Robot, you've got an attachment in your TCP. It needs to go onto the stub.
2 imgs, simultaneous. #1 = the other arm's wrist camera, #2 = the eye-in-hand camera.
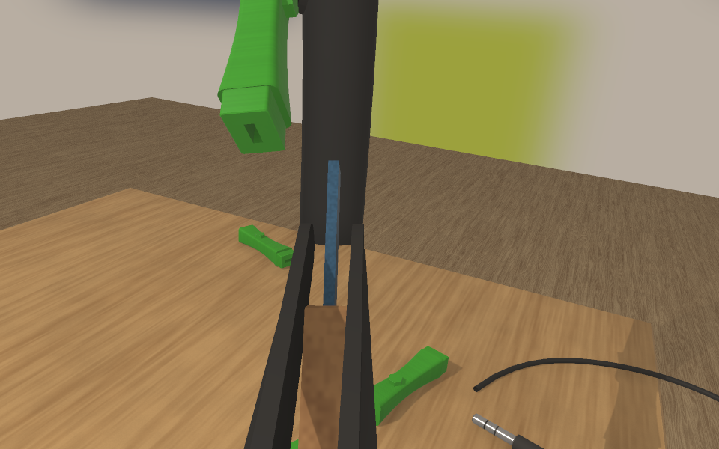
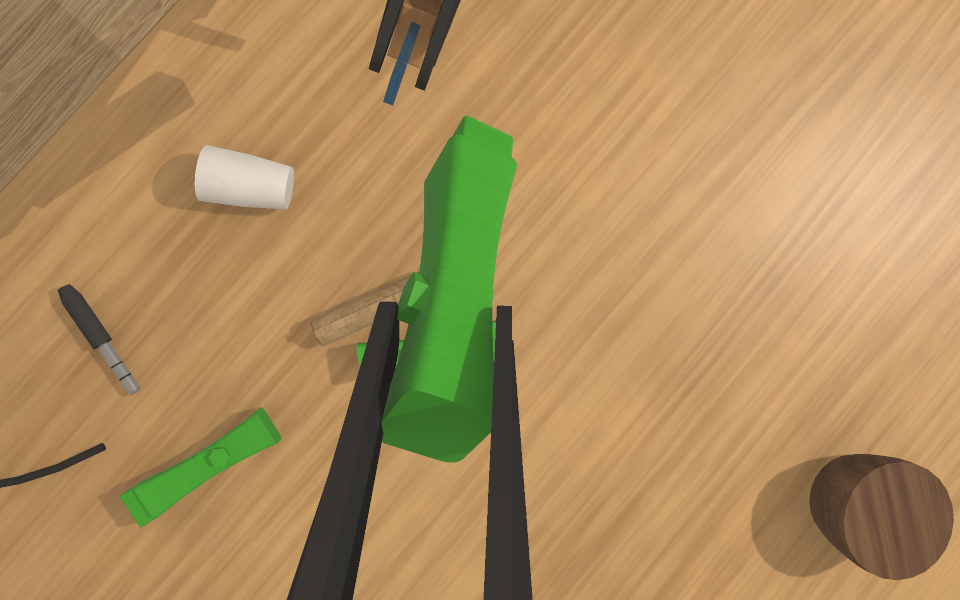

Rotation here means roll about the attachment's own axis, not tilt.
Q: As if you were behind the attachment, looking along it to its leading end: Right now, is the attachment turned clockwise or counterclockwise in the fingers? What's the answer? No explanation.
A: Clockwise

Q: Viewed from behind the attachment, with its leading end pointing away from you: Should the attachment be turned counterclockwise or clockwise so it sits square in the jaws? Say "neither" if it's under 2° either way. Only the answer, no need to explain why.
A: Counterclockwise

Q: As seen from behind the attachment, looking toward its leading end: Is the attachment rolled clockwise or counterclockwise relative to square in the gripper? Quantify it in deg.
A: Clockwise, 26°
